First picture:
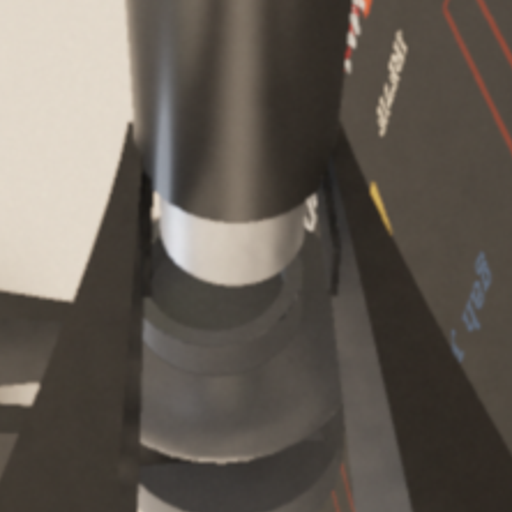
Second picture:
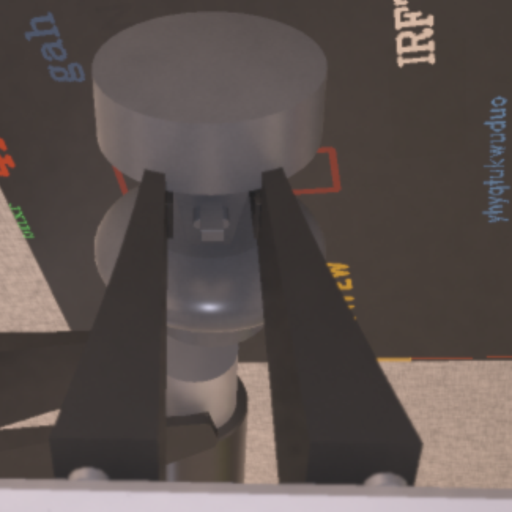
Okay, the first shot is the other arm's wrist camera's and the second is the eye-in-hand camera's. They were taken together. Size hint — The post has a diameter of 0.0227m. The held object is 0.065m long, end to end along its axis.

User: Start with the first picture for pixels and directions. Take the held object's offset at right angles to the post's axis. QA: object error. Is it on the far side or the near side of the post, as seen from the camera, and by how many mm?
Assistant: Far side, 3.6 mm
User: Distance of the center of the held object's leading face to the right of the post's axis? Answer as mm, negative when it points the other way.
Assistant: -2.8
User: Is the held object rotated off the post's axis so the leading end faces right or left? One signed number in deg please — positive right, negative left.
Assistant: -3
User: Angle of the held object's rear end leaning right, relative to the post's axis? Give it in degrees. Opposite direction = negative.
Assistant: +3
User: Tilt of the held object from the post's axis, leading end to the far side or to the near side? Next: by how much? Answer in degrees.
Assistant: 0 deg
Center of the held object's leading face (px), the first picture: (214, 269)
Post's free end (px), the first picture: (232, 223)
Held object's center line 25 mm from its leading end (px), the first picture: (220, 343)
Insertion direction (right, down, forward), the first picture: [-0.05, -0.63, -0.77]
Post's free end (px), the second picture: (193, 346)
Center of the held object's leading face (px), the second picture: (209, 301)
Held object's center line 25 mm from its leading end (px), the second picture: (208, 219)
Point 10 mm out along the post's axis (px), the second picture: (193, 319)
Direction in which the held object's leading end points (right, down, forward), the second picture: [0.06, 0.85, 0.53]
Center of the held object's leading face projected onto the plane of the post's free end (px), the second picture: (208, 354)
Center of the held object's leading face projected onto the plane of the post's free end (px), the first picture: (214, 204)
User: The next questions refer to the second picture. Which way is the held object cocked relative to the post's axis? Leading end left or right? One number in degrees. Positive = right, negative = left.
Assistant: +1
